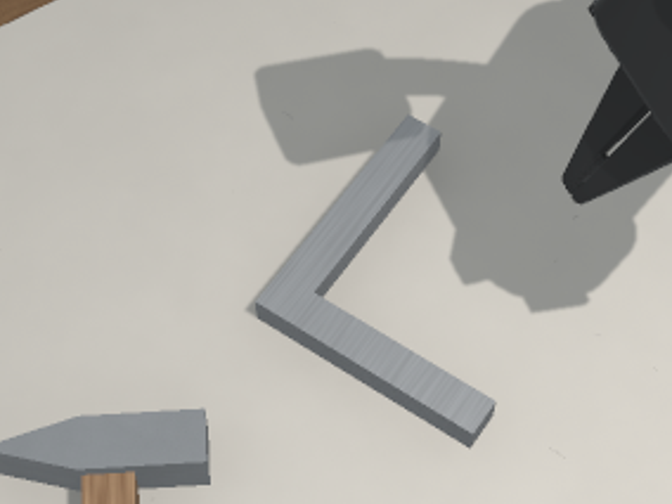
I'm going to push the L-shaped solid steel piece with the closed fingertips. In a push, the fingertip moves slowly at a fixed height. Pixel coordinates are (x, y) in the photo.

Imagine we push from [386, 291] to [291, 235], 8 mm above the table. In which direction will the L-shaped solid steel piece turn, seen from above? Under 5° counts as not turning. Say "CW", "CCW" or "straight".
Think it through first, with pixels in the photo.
In the photo, it goes mostly left.
The center of mass is at [367, 284].
The push's line passes through the center of mass.
Pushing left, through the center of mass, slides it with almost no turn.
Answer: straight
